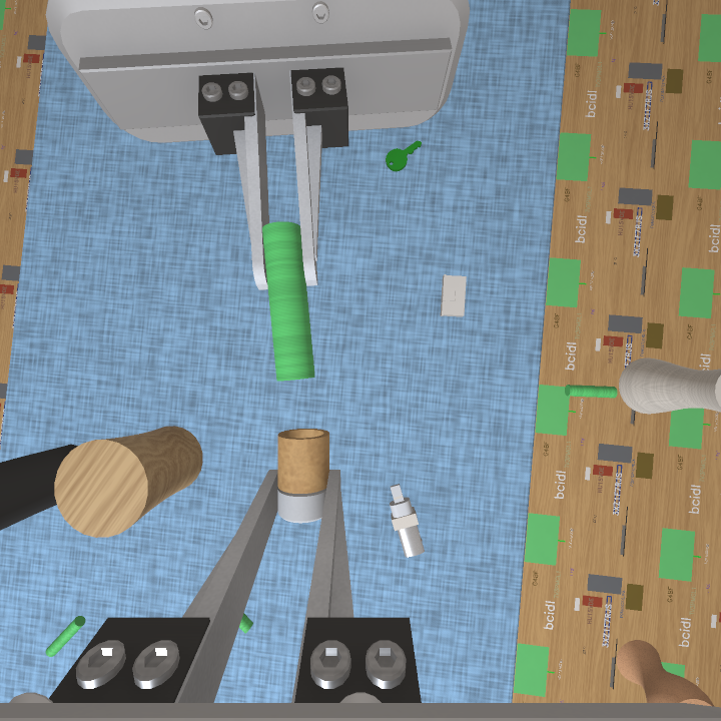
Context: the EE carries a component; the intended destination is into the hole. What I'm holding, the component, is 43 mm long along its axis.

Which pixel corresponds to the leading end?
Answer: (296, 378)
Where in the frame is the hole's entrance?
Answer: (304, 433)
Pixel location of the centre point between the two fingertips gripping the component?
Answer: (287, 285)
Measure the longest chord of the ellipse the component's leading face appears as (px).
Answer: 39 px
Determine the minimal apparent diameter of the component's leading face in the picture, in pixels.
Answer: 2 px
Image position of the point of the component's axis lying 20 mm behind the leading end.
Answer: (289, 310)
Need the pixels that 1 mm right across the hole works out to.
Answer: 3.4
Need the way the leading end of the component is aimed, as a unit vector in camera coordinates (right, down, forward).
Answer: [0.09, 1.00, 0.01]
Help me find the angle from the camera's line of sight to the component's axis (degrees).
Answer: 87°
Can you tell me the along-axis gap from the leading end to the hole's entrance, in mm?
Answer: 16.7 mm
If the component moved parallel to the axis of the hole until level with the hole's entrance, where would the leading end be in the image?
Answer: (296, 436)
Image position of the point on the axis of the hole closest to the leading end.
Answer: (303, 377)
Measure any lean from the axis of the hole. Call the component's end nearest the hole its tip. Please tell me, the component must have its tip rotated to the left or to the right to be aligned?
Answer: To the left.
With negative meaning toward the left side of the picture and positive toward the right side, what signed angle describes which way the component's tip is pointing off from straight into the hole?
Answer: +5°
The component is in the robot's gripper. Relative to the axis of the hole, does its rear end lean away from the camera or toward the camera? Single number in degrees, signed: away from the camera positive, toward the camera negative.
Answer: 1
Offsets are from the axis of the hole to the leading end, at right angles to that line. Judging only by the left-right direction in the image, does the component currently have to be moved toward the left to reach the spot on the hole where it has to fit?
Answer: No
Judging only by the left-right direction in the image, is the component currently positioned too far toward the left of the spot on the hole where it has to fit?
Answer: Yes
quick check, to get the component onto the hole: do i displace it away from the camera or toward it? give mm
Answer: away from the camera, 3.5 mm
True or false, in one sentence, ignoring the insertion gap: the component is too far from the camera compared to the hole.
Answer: False, it is not too far from the camera.
